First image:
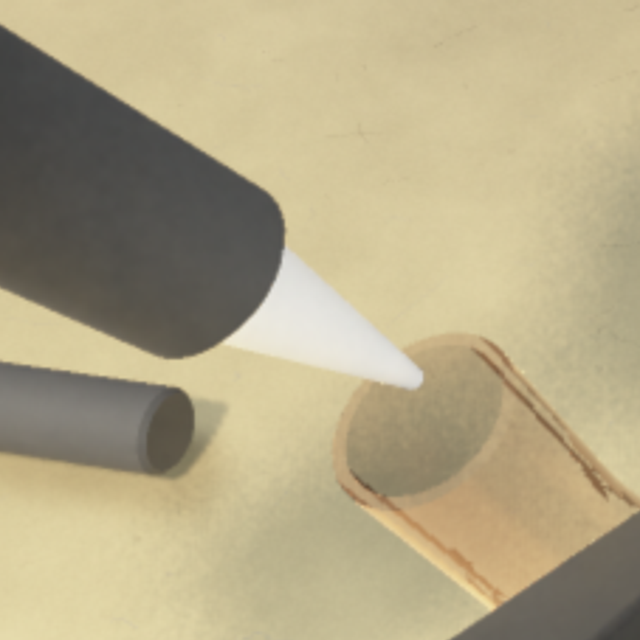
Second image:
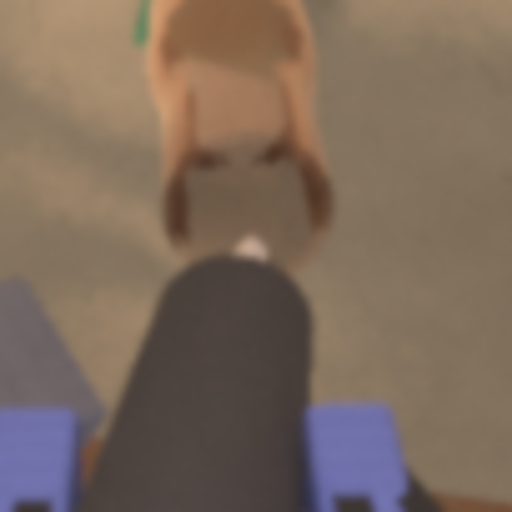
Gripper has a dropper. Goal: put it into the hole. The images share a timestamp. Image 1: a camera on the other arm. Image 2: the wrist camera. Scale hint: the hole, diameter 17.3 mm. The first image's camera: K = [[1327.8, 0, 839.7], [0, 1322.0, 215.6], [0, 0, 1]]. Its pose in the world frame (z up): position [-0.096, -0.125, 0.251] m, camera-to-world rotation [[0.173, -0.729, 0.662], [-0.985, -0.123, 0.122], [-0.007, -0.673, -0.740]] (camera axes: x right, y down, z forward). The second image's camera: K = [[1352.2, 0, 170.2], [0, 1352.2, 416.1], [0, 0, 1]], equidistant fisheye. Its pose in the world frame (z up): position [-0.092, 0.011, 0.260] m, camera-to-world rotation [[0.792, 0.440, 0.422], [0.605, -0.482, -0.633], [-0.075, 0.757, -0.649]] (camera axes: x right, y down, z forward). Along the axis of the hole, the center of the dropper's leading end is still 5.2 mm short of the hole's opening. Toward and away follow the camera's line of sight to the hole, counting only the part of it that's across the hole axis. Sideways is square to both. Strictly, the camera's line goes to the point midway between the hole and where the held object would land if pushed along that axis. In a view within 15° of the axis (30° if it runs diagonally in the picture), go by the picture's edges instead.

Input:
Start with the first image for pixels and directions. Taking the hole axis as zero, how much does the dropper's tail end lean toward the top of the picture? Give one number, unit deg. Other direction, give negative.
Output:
-11.0
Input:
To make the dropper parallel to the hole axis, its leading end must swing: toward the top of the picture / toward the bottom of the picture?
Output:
down
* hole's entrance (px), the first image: (423, 417)
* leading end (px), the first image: (414, 378)
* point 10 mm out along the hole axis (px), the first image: (369, 366)
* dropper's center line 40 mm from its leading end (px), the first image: (73, 198)
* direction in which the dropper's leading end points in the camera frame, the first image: [0.35, 0.43, 0.83]
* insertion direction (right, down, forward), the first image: [0.27, 0.60, 0.75]
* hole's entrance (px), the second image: (248, 211)
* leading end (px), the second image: (252, 246)
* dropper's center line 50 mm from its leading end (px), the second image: (210, 432)
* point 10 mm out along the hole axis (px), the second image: (252, 249)
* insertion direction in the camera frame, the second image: [0.00, -0.56, 0.83]
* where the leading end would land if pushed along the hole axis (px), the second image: (250, 226)
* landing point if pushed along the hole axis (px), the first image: (440, 405)
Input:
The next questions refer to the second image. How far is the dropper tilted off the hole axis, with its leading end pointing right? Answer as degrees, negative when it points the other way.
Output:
+5.5
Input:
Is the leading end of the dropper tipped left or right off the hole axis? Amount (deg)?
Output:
right, 5.5 degrees
